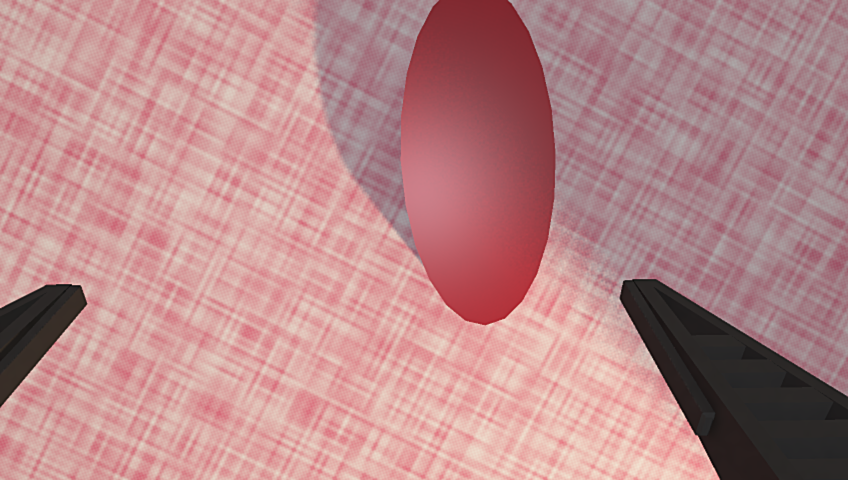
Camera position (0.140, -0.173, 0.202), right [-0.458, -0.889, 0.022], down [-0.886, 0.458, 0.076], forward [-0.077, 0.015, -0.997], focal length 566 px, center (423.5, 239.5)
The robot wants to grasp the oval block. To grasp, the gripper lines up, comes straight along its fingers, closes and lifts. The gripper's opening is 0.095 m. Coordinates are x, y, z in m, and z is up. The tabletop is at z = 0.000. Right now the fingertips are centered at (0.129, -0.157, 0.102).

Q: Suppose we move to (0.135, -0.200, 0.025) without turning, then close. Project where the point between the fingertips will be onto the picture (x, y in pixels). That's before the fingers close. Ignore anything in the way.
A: (495, 171)

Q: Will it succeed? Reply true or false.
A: true
